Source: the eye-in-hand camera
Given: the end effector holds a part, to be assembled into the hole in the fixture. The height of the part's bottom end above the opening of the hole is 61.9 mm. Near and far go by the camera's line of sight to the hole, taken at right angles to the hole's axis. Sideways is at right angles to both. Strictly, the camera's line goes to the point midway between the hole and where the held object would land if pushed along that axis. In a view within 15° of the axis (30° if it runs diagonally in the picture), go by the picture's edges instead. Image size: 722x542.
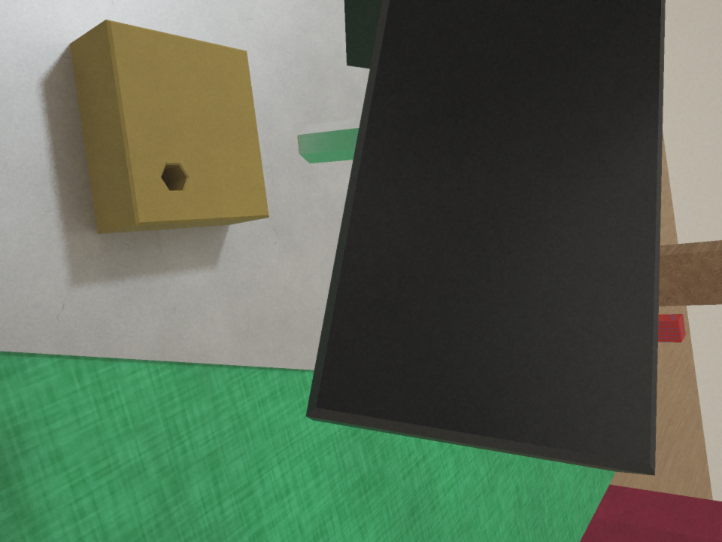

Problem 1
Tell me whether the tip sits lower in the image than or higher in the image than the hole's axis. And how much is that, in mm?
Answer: 1.3 mm lower

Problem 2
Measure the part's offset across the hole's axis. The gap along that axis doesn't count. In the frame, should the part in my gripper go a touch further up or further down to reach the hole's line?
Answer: up

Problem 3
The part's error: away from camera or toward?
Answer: Toward the camera.

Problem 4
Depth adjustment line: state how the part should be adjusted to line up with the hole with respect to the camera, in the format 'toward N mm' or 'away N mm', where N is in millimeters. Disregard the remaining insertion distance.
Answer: away 5.3 mm

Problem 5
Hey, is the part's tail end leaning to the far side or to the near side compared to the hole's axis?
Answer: Far side

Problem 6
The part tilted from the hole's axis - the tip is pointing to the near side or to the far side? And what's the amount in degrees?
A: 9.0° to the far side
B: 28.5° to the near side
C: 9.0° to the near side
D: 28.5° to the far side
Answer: C

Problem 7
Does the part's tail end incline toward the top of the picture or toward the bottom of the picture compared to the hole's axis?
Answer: Down

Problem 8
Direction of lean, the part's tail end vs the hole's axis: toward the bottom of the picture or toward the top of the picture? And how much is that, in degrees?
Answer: 8.2° down

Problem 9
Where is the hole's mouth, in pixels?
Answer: x=175, y=177

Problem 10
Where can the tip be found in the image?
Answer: x=305, y=144

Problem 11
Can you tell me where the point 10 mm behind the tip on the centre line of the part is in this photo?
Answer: x=341, y=141

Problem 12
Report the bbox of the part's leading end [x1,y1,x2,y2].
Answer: [297, 129, 313, 160]

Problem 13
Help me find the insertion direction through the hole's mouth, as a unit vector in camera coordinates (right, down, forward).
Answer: [-0.77, 0.07, 0.63]

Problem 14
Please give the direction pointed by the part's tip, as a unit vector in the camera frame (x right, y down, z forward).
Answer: [-0.88, -0.01, 0.47]

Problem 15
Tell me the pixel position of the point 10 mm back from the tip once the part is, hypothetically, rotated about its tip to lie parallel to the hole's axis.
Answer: x=336, y=135

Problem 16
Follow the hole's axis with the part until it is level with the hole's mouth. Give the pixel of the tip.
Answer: x=162, y=185
